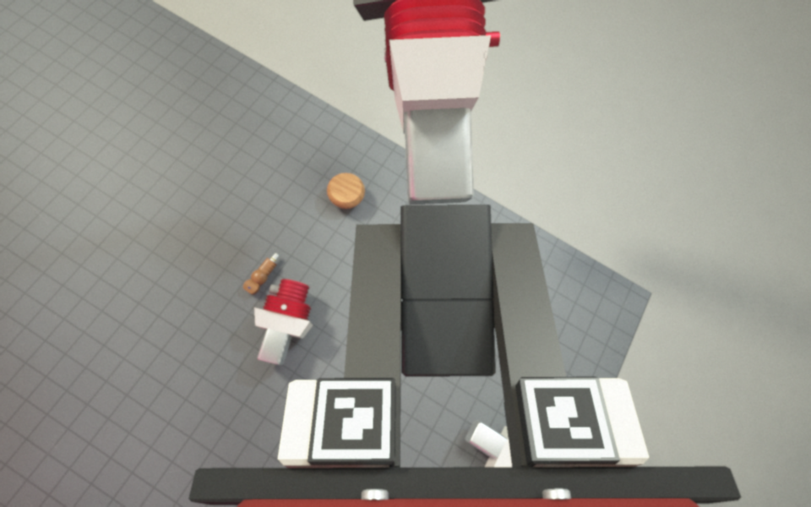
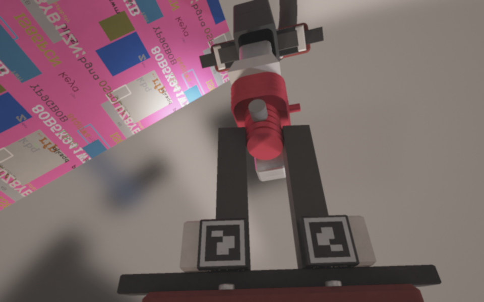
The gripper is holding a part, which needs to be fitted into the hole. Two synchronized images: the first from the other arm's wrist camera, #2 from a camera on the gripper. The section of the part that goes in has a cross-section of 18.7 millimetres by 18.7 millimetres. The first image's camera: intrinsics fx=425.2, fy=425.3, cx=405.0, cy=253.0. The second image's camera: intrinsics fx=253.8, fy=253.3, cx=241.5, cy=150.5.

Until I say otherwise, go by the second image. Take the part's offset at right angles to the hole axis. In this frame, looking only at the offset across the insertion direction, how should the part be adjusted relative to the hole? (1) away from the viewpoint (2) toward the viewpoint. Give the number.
2
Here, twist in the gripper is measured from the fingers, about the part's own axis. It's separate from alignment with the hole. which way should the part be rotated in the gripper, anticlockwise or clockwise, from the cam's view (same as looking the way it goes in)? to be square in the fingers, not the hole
clockwise
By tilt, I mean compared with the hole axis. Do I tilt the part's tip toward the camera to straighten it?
No.
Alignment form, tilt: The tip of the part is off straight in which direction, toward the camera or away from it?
The tip is off straight by 10° toward the camera.
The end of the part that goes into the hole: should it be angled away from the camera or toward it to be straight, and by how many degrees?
Away from the camera, 10°
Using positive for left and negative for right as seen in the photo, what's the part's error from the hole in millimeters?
+1.0 mm
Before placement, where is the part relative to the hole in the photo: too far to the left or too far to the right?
It's too far to the left.
